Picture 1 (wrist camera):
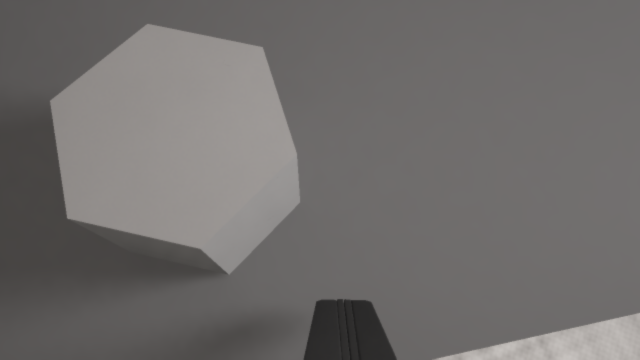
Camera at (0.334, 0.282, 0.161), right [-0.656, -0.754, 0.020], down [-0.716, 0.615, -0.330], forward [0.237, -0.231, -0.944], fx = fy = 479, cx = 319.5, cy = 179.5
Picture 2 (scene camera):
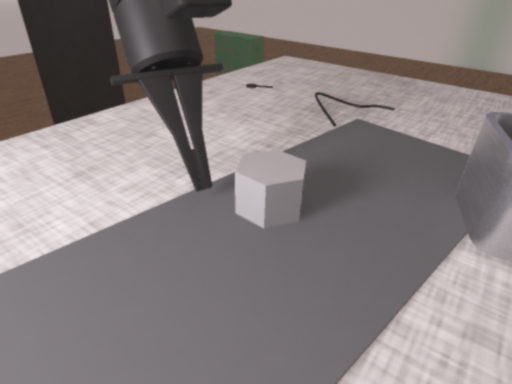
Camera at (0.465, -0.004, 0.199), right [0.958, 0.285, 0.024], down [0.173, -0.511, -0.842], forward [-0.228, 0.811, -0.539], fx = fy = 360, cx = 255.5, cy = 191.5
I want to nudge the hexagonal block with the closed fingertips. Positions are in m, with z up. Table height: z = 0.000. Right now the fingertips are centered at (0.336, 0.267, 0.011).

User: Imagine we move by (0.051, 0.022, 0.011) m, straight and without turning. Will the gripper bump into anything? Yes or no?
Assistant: Yes

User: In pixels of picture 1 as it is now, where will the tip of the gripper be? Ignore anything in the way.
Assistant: (175, 219)

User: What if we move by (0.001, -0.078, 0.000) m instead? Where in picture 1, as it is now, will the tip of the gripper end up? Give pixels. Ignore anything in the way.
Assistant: (509, 150)
